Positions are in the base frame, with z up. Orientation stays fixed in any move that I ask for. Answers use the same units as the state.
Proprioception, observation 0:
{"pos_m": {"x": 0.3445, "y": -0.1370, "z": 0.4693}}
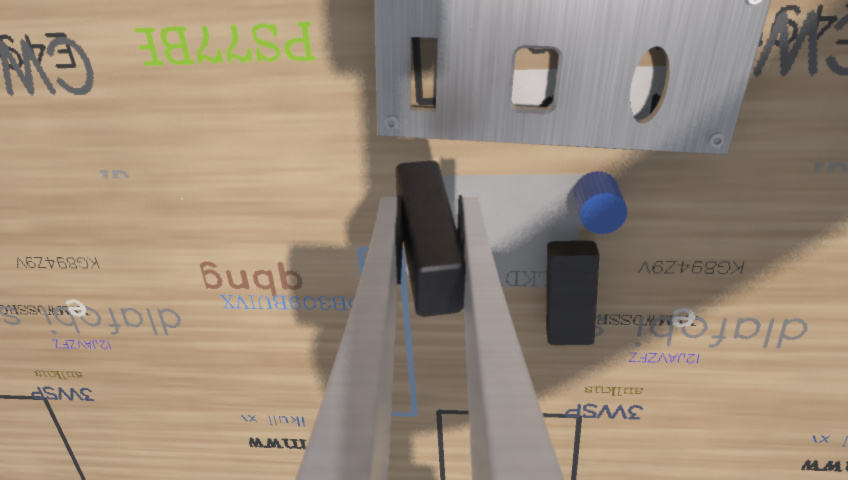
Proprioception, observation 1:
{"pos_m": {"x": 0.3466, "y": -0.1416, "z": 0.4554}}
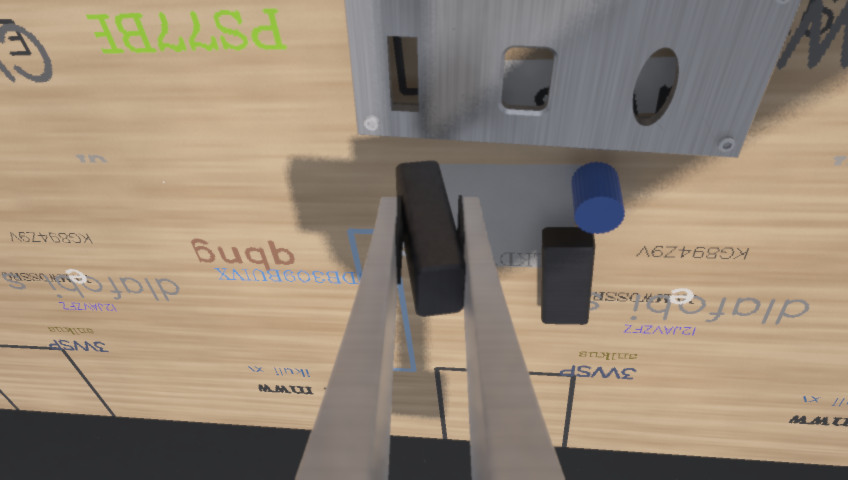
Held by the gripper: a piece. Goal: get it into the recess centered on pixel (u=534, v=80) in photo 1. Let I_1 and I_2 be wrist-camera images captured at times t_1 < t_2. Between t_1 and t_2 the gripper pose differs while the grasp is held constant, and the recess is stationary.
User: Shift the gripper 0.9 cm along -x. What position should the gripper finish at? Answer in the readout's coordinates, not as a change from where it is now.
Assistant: {"x": 0.3376, "y": -0.1416, "z": 0.4554}
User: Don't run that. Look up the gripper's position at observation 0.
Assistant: {"x": 0.3445, "y": -0.1370, "z": 0.4693}
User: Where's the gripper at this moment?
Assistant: {"x": 0.3466, "y": -0.1416, "z": 0.4554}
